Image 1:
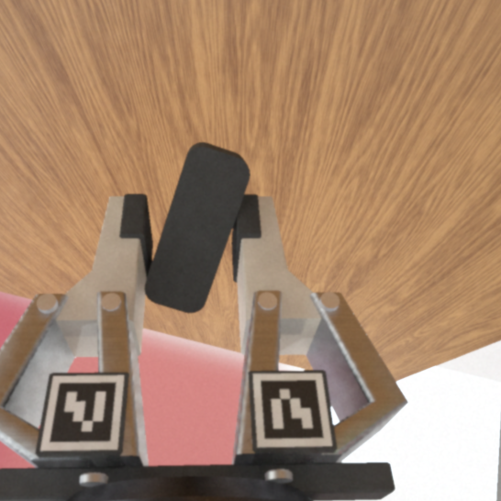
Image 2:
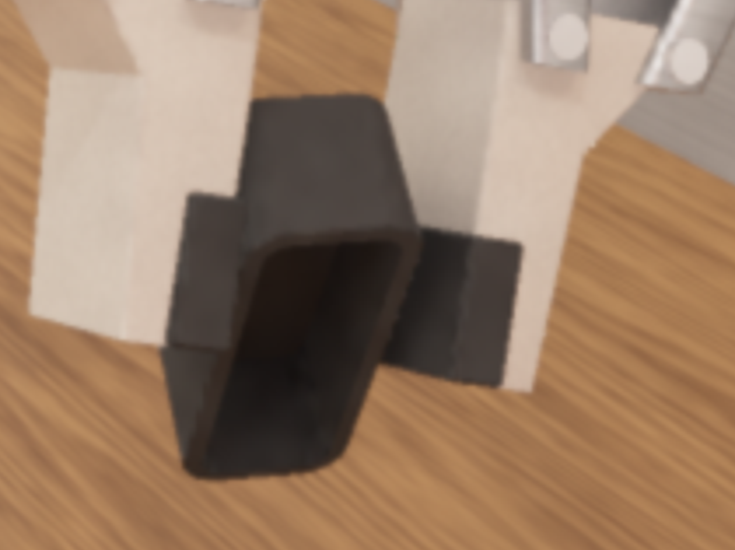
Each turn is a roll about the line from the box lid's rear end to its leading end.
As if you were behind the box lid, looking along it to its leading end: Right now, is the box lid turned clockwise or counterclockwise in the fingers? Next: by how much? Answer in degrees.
clockwise, 18 deg
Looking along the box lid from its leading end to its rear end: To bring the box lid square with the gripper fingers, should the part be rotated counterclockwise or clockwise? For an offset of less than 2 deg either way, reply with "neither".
clockwise
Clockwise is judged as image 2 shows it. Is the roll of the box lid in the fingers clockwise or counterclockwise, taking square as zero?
counterclockwise
